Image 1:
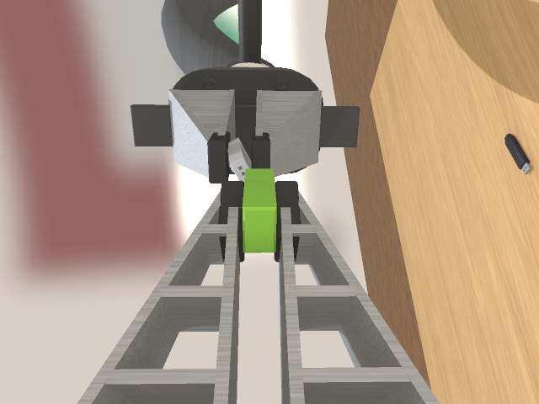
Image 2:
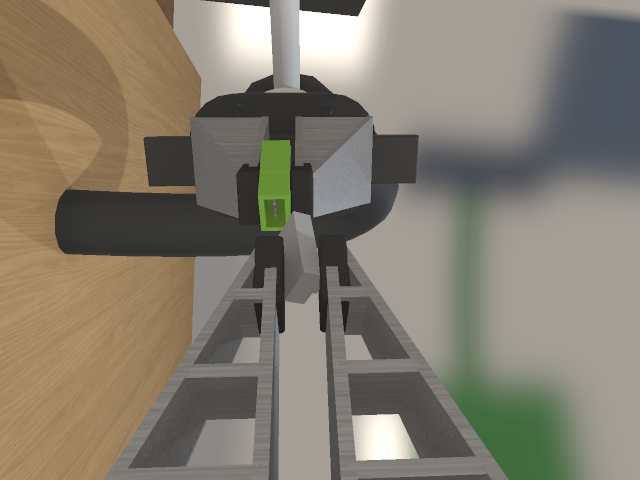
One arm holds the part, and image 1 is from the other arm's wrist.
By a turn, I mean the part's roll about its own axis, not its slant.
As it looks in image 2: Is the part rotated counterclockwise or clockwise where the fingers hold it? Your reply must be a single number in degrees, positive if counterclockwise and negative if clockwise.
-25.9
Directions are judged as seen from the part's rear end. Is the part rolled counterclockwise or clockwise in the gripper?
clockwise
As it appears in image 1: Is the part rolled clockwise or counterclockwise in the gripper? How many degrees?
25.9° counterclockwise
